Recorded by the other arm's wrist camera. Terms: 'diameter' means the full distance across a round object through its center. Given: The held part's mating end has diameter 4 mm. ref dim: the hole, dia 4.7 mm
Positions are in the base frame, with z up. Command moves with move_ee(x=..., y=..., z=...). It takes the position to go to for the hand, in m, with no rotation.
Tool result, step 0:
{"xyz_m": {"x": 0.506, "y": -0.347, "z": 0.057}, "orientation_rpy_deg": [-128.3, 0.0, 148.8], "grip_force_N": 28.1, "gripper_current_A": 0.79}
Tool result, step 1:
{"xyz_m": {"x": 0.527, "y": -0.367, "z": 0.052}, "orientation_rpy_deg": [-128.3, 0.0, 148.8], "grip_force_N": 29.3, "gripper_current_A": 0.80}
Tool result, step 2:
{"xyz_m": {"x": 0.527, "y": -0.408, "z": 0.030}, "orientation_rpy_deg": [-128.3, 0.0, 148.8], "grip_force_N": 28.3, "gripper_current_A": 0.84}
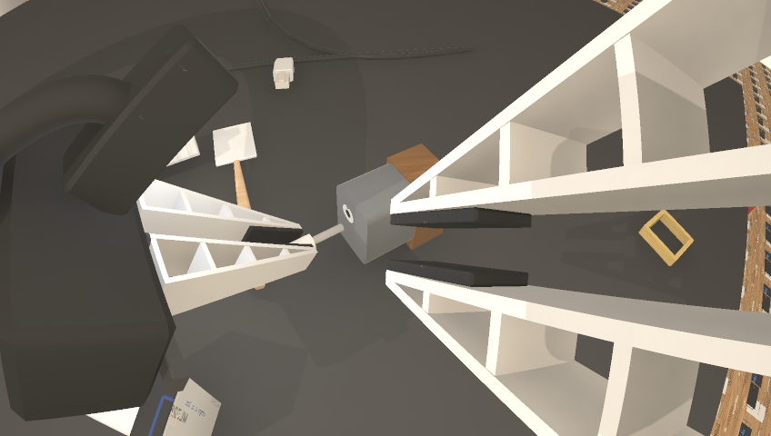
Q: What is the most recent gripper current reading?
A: 0.84 A
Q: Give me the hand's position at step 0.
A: {"x": 0.506, "y": -0.347, "z": 0.057}
